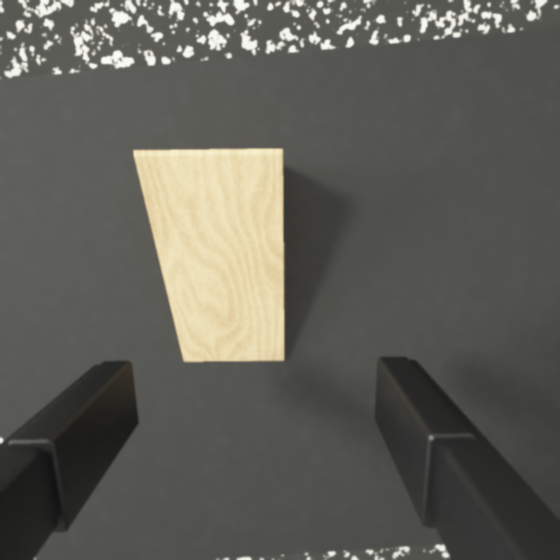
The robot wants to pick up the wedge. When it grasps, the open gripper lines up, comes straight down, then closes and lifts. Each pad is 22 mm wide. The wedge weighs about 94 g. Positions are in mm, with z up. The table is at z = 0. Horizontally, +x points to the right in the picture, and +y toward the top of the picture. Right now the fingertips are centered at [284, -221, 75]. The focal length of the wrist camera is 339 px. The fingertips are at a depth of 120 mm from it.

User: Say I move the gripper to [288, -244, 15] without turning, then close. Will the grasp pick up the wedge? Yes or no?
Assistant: No
